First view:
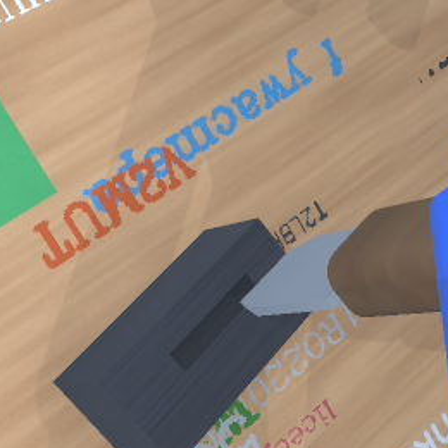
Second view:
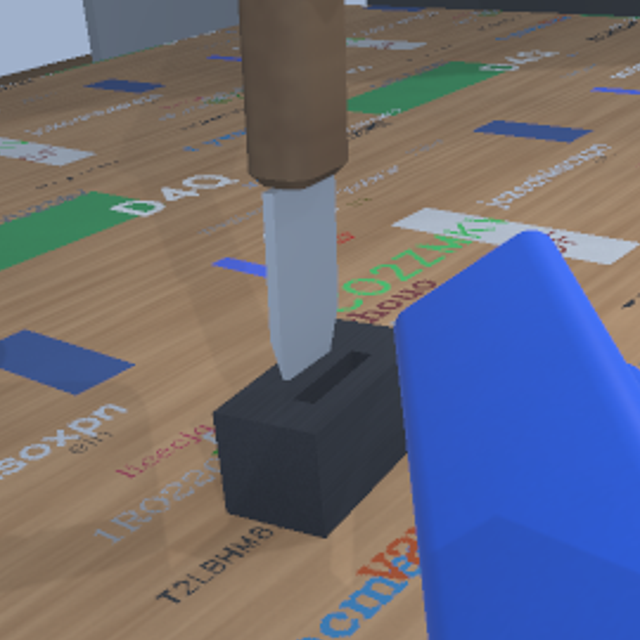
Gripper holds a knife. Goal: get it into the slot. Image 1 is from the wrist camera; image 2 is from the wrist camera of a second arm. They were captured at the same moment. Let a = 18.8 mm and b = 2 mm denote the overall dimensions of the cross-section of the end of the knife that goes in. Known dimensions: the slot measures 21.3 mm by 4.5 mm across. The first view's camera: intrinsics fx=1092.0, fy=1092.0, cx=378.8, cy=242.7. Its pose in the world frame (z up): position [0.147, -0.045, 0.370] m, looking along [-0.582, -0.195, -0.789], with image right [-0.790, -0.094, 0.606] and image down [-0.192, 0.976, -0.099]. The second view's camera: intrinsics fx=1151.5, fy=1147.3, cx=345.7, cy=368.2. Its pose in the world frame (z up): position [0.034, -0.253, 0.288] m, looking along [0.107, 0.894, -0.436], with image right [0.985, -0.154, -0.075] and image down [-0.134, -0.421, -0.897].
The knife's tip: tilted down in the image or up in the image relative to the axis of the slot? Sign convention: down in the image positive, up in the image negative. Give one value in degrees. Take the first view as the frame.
0
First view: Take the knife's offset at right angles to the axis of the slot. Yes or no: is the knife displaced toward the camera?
No
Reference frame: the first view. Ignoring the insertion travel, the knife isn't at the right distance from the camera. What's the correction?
Bring it closer to the camera.
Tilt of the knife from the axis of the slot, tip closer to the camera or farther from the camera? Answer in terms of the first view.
Farther
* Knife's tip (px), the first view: (266, 277)
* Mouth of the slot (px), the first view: (216, 321)
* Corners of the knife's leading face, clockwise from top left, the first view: (289, 250), (292, 254), (243, 306), (239, 302)
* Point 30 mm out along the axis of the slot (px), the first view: (308, 313)
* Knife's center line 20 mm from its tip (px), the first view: (324, 269)
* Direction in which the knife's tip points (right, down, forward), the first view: [-0.56, 0.10, 0.82]
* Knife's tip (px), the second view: (307, 364)
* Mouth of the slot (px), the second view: (333, 376)
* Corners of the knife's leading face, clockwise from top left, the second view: (283, 379), (325, 349), (329, 350), (288, 380)
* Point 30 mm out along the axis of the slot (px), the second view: (319, 218)
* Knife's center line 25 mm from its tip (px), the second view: (301, 225)
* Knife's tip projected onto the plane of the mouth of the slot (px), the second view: (310, 400)
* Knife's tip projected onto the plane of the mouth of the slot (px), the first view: (246, 280)
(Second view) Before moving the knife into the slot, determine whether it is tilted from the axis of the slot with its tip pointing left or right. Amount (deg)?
3° left
